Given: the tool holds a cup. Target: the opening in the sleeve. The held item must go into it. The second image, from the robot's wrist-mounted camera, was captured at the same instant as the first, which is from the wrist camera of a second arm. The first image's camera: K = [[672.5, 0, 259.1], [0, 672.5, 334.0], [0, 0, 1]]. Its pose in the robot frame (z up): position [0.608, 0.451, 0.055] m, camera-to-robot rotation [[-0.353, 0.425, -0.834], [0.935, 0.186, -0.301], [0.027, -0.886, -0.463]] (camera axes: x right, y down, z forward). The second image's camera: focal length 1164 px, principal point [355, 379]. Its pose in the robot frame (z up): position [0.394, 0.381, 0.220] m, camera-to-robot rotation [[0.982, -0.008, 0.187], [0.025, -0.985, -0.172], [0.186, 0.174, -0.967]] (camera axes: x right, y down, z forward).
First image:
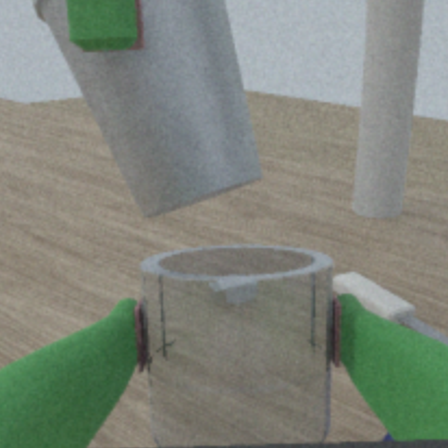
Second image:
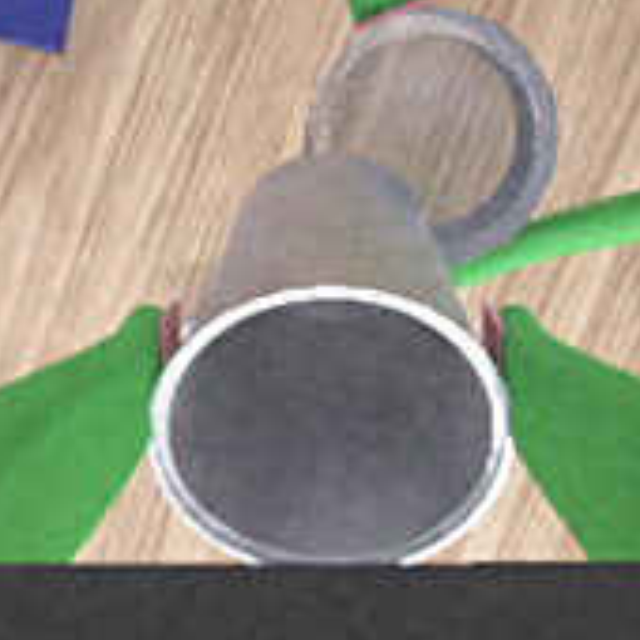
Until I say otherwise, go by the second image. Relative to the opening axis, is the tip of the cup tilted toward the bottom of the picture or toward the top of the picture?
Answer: up

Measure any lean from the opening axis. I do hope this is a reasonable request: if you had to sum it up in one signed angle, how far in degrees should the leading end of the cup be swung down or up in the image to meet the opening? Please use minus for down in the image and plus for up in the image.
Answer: -19°

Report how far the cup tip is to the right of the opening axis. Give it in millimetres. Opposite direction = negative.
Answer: -20.3

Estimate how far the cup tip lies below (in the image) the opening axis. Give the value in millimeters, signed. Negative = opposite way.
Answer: 17.6

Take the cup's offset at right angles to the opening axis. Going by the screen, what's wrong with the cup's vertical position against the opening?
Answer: It's low
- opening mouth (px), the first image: [236, 260]
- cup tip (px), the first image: [203, 198]
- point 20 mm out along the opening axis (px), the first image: [235, 182]
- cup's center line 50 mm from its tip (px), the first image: [143, 26]
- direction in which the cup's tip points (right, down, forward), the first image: [0.32, 0.93, 0.17]
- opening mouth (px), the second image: [432, 141]
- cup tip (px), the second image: [331, 240]
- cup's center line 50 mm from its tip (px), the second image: [331, 393]
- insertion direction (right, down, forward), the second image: [-0.02, -0.27, 0.96]
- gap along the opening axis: 14.0 mm
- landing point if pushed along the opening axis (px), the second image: [331, 229]
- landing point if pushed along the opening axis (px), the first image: [205, 245]

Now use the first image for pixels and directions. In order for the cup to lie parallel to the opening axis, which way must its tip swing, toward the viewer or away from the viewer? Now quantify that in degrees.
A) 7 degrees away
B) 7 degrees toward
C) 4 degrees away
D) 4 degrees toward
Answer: A

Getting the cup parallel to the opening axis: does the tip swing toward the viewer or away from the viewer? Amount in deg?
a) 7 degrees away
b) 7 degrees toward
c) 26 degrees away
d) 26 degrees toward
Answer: a
